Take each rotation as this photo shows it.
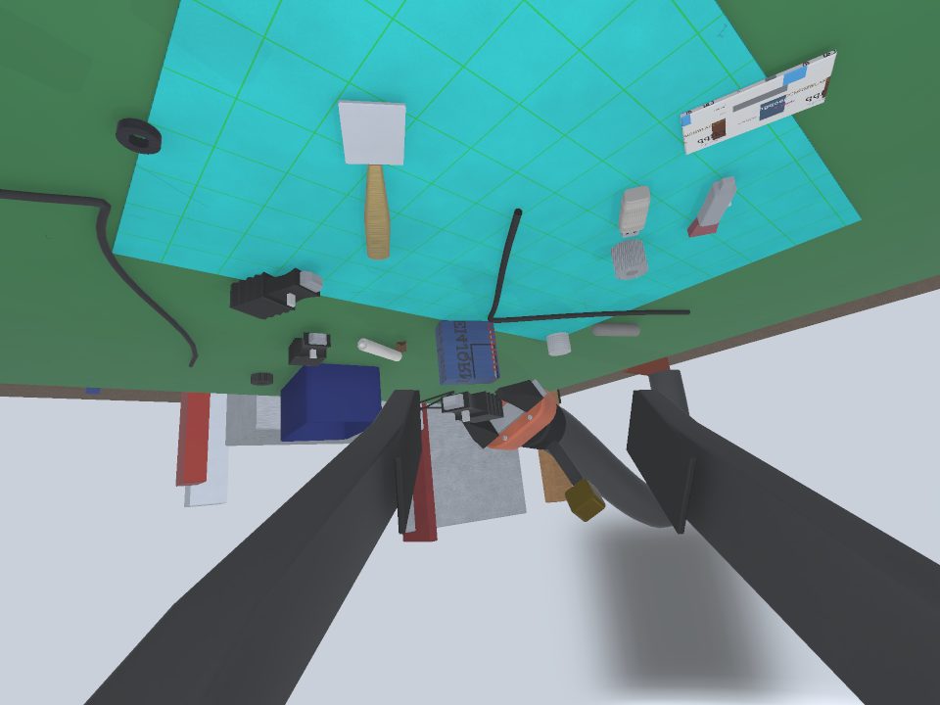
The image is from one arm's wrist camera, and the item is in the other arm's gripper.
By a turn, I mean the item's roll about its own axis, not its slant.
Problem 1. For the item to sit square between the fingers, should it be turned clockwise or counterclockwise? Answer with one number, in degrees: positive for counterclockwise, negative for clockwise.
29
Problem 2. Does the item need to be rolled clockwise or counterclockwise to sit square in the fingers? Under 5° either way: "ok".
counterclockwise
